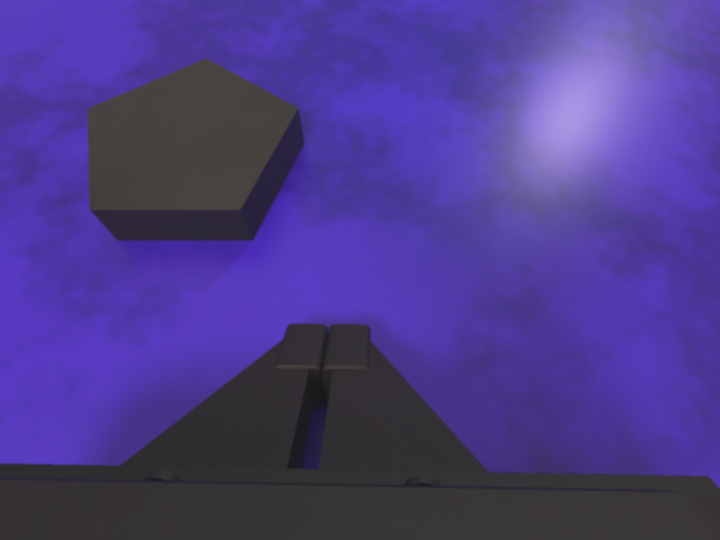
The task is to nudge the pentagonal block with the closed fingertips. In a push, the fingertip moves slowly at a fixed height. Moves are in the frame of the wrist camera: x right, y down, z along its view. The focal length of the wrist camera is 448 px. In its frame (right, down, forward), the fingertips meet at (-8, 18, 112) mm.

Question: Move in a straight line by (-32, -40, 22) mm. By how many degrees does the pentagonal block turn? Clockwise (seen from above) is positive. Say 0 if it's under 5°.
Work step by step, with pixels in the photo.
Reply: The push goes from (329, 343) to (227, 198).
In the photo, it goes mostly up.
The center of mass is at (194, 151).
The push's line passes through the center of mass.
Pushing up, through the center of mass, slides it with almost no turn.
Answer: 0

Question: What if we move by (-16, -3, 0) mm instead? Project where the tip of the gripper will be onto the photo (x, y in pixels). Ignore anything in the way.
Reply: (266, 333)
